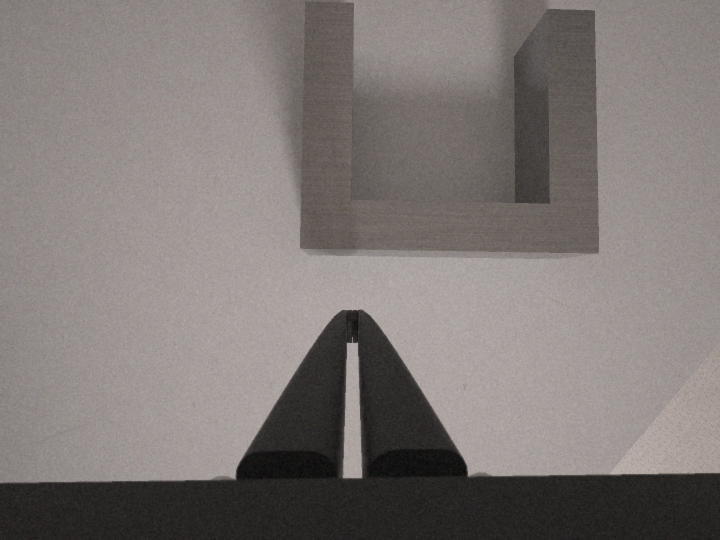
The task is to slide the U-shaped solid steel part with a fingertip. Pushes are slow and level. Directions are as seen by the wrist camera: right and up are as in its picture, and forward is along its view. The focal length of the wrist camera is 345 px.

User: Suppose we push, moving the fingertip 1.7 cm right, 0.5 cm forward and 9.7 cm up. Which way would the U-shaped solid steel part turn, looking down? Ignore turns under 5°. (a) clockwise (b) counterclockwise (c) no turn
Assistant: a

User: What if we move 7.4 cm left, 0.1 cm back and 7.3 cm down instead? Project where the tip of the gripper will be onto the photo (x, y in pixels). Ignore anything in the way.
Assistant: (195, 476)

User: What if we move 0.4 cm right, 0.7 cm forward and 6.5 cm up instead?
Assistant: (361, 187)

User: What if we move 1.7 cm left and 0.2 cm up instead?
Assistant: (315, 316)

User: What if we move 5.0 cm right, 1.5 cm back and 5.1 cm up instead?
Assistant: (468, 207)

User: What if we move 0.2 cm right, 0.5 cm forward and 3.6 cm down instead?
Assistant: (357, 392)
